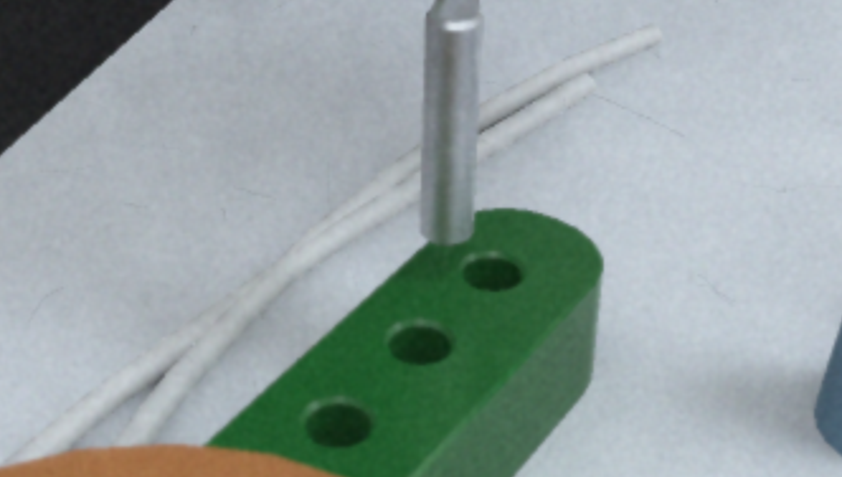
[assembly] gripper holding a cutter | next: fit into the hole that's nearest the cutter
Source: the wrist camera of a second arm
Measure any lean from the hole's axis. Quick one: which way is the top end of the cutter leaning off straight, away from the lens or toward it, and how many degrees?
Away from the lens, 2°
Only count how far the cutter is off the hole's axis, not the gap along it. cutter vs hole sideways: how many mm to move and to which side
6.1 mm, right
